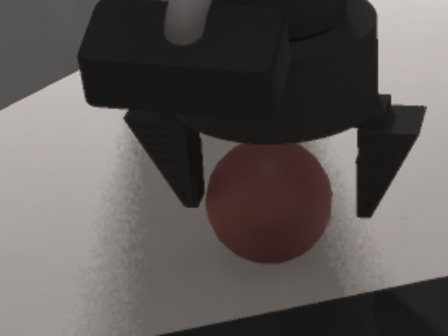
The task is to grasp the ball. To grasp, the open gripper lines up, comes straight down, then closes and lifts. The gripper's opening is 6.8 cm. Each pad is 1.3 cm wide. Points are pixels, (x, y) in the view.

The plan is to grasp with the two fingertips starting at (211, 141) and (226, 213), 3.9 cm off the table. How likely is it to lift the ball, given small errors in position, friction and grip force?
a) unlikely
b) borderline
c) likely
a
